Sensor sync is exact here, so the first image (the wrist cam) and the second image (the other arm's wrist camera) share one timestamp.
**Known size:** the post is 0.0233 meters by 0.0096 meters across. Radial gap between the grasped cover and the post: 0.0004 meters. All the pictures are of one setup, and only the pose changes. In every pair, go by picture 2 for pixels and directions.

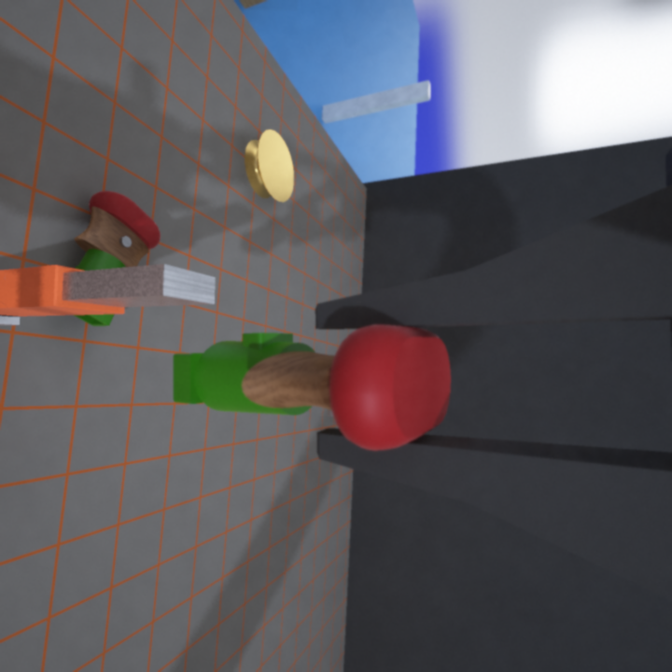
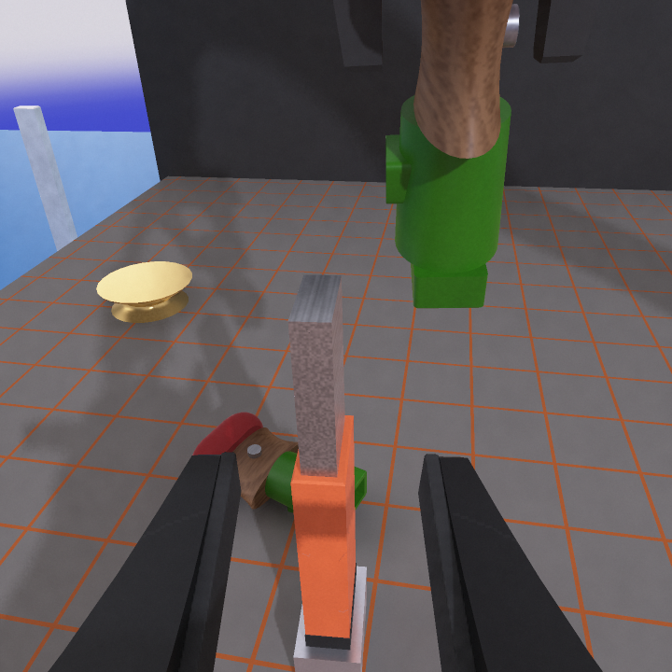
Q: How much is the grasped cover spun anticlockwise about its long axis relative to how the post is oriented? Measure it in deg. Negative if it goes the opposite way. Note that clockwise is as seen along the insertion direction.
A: 1.8
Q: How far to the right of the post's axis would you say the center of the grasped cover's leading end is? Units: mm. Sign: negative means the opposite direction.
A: 29.4
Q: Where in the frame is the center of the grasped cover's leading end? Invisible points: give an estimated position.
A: (443, 270)
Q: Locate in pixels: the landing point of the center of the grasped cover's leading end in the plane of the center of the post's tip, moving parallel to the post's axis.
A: (441, 290)
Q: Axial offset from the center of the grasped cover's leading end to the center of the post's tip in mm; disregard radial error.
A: 5.4 mm

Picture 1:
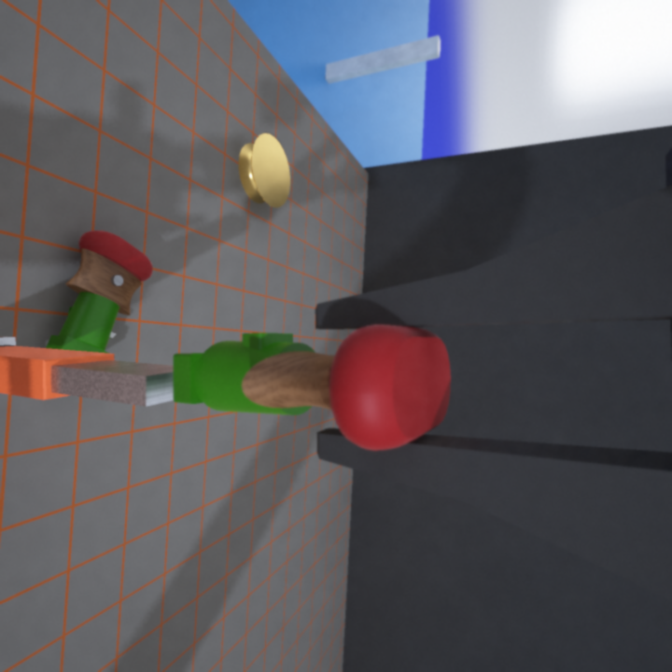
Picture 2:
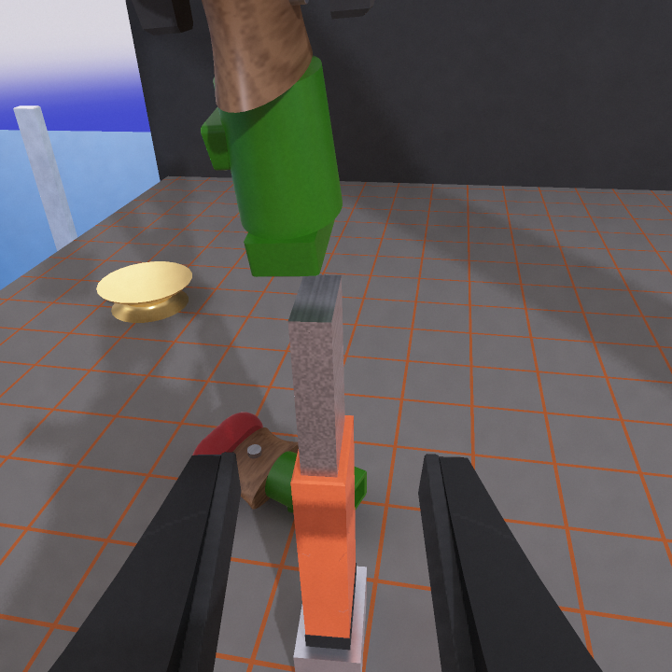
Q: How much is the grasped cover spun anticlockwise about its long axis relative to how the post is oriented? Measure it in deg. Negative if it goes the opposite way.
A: -2.7
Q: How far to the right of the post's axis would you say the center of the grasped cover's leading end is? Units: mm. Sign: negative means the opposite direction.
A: -3.7
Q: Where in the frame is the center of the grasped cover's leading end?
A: (297, 241)
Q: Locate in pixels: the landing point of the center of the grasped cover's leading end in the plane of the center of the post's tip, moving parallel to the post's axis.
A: (300, 290)
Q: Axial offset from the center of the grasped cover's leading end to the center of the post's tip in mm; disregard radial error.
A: 12.5 mm

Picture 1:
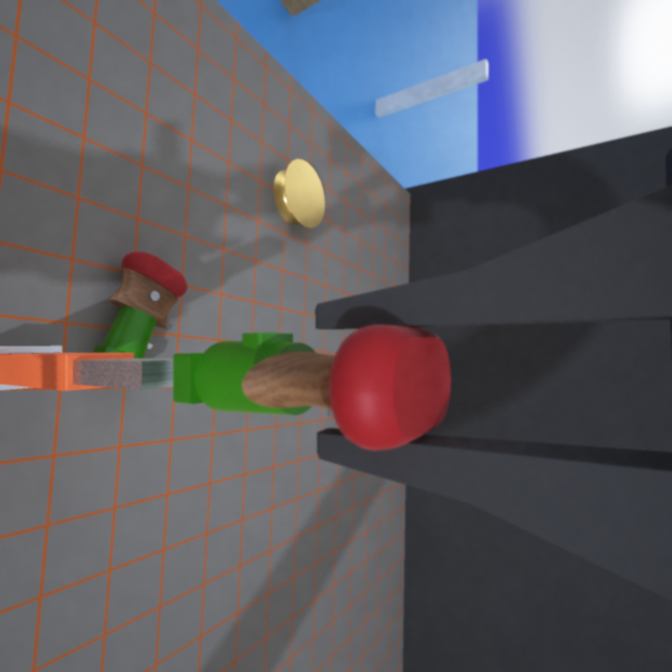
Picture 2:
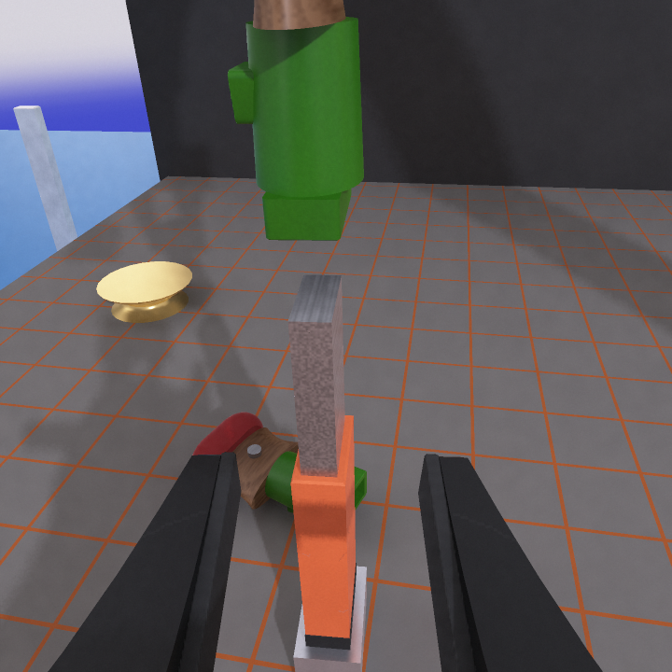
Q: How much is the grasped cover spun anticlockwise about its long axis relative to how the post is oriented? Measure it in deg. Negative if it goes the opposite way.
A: 0.0
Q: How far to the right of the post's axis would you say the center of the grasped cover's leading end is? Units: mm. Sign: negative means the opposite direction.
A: 0.0
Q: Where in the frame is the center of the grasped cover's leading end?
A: (312, 215)
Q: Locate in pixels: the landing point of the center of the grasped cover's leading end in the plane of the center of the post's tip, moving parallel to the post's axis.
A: (316, 296)
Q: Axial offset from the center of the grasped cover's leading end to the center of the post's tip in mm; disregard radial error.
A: 20.0 mm

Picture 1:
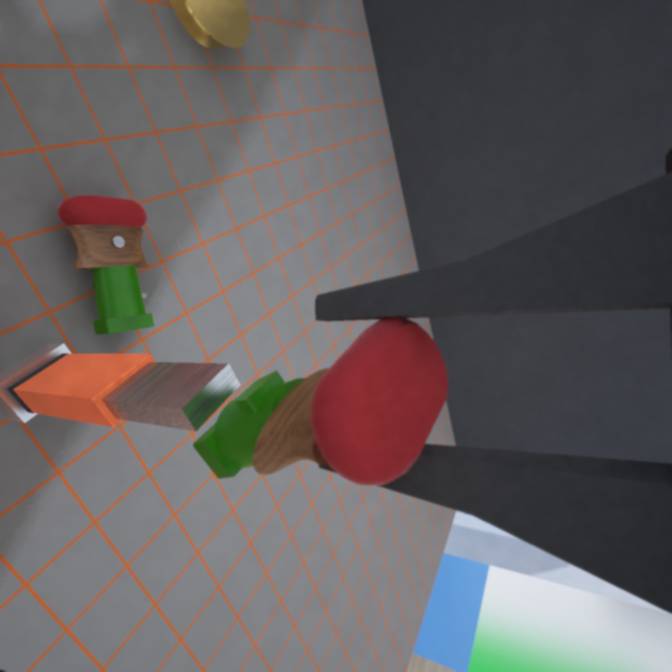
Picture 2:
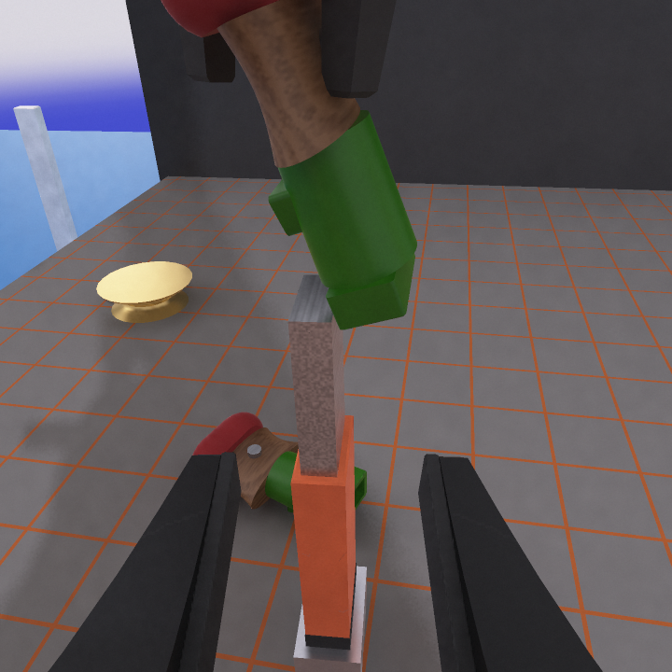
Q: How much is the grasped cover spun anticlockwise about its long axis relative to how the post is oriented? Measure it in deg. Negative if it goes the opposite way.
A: -5.0
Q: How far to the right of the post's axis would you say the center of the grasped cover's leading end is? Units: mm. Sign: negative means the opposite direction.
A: 14.7
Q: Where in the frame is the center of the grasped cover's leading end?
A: (380, 291)
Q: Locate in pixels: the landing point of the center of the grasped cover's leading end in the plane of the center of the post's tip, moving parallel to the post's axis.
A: (380, 302)
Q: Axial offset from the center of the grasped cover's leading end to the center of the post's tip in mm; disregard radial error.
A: 2.8 mm

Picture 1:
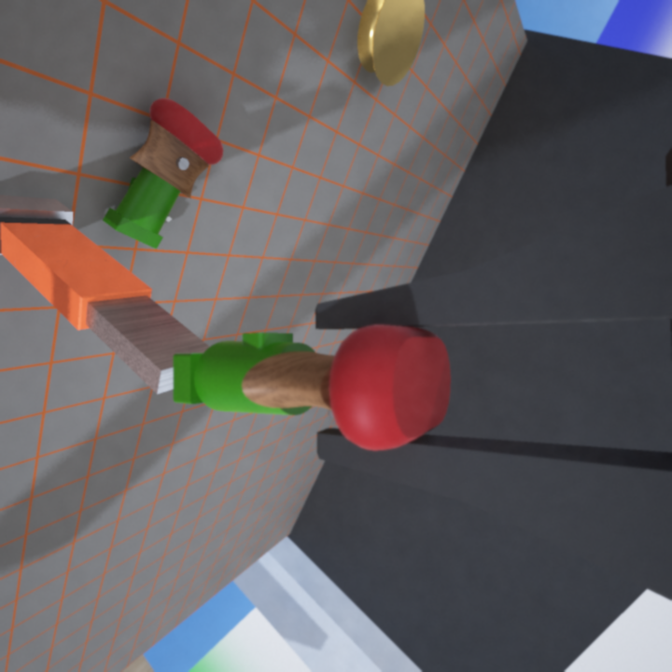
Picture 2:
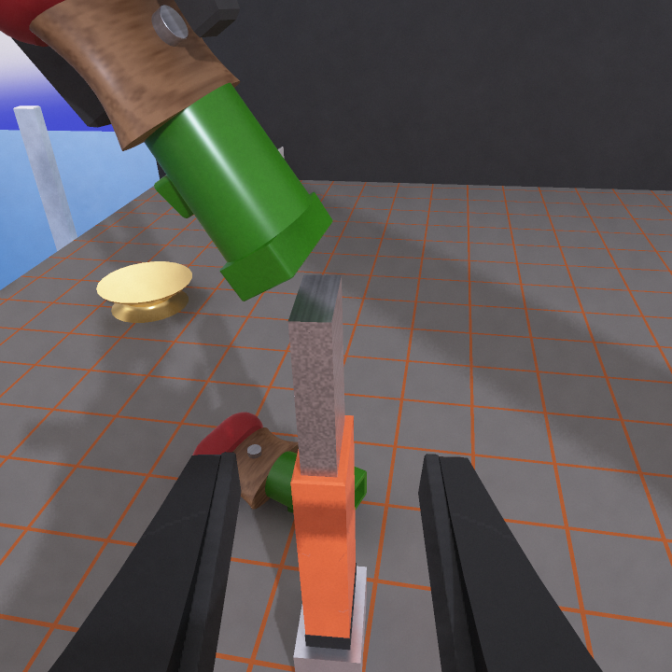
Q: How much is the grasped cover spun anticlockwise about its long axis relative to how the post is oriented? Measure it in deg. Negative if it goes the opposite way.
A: -12.2
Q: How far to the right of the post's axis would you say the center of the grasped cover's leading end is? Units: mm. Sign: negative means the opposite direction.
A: -5.5
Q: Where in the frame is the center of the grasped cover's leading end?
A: (290, 259)
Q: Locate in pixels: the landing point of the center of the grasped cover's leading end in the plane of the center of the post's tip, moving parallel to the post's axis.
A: (293, 295)
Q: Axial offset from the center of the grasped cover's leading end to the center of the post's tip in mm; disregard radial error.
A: 9.4 mm
